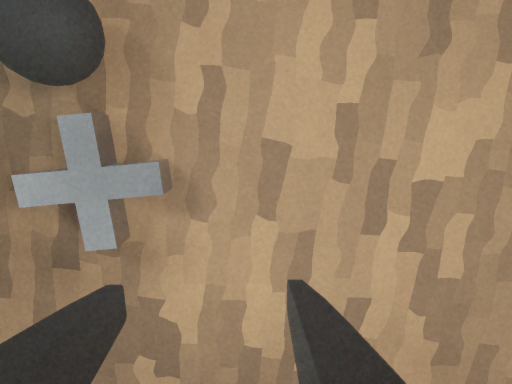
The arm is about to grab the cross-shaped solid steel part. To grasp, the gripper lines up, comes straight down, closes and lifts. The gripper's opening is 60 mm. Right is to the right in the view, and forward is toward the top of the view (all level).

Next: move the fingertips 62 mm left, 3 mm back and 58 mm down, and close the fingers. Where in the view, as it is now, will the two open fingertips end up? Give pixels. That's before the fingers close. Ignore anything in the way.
[57, 250] and [164, 247]

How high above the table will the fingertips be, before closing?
2 mm

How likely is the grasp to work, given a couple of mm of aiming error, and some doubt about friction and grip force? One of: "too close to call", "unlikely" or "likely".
likely

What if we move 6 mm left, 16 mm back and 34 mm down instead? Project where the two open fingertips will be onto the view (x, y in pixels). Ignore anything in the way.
[145, 291] and [267, 288]

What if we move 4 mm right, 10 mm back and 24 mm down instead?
[158, 292] and [290, 288]

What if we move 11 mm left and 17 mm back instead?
[99, 341] and [257, 336]

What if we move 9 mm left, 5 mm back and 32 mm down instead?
[135, 273] and [261, 270]

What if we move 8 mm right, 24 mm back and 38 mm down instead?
[174, 302] and [292, 299]

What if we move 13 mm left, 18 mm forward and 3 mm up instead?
[78, 258] and [251, 254]
